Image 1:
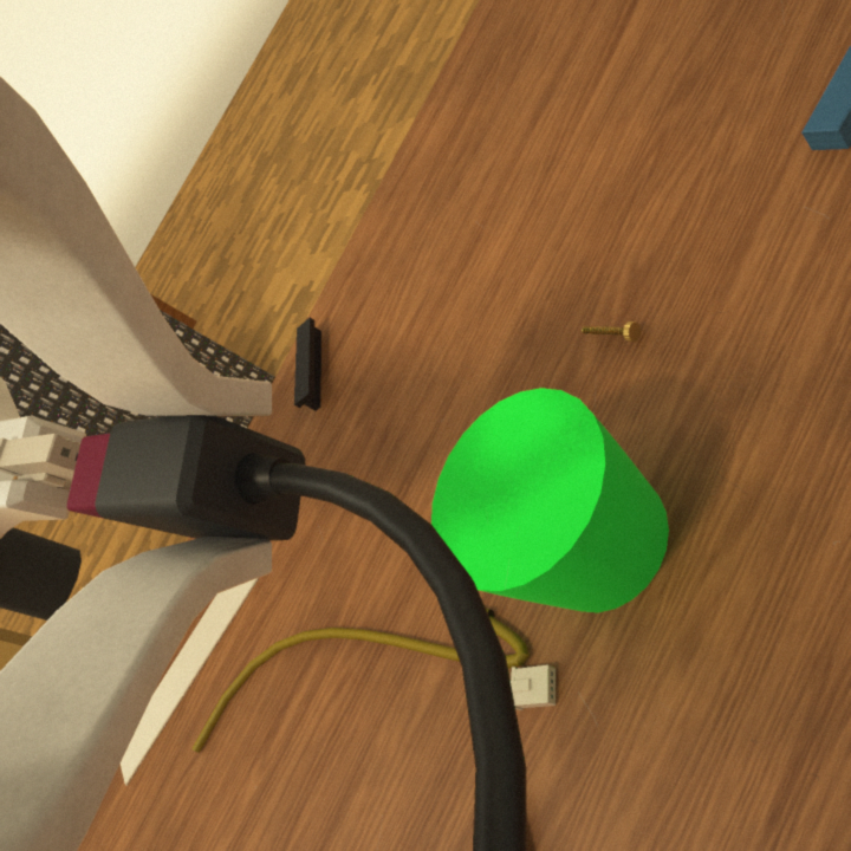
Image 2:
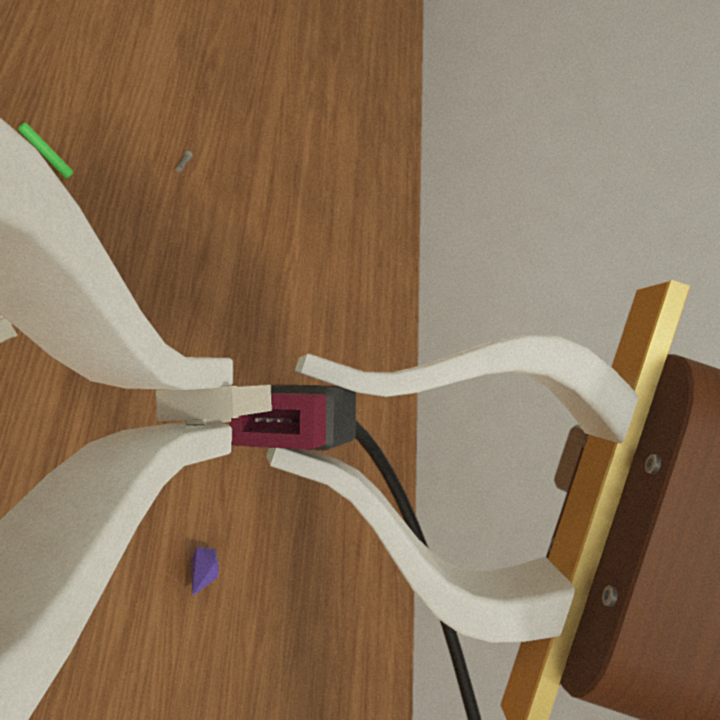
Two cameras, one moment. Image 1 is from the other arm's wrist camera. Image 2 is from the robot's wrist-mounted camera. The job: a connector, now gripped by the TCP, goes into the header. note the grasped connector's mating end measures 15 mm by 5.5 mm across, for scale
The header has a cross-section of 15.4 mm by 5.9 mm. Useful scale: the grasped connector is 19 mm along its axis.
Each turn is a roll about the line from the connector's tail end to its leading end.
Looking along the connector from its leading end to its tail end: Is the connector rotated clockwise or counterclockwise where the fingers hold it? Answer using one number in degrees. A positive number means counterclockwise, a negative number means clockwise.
-4
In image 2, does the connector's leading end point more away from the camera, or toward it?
Away
